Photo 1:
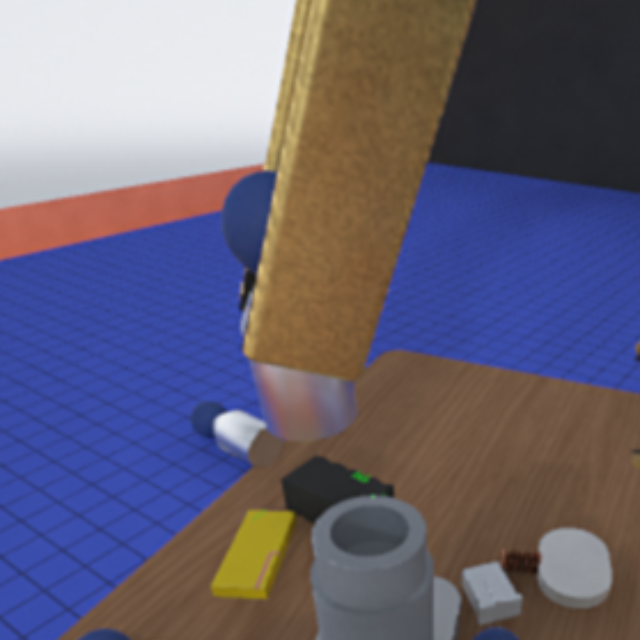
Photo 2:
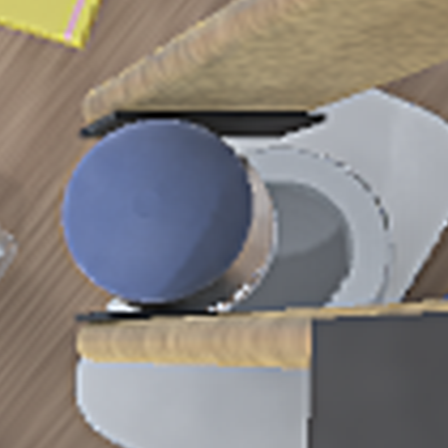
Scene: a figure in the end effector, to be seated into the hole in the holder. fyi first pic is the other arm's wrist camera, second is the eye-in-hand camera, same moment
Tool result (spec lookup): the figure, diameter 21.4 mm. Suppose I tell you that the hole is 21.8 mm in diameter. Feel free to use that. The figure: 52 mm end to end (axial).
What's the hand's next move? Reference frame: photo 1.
Tilt the figure's upper end 3.1° to the right, pivoting on its leading end. Shift the figure 11.5 mm to the right and 1.2 mm further from the camera. Then guide it straight in.
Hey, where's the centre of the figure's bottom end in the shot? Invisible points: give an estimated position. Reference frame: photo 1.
(312, 417)
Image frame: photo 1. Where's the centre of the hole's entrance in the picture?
(369, 529)
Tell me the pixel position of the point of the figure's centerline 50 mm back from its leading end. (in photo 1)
(266, 185)
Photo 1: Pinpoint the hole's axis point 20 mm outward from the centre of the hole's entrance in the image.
(365, 470)
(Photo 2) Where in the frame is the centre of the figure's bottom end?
(189, 236)
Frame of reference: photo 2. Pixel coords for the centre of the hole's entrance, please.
(275, 252)
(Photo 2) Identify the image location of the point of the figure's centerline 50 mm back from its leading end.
(148, 205)
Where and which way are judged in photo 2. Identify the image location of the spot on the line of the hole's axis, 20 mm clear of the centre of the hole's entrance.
(279, 243)
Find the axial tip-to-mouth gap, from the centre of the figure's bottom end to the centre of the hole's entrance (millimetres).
37.4 mm
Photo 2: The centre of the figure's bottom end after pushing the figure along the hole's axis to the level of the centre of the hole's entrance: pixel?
(194, 254)
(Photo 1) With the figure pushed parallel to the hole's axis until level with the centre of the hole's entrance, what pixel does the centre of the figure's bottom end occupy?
(327, 537)
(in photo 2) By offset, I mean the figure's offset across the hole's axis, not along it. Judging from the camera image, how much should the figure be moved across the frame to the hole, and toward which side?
11.5 mm toward the right
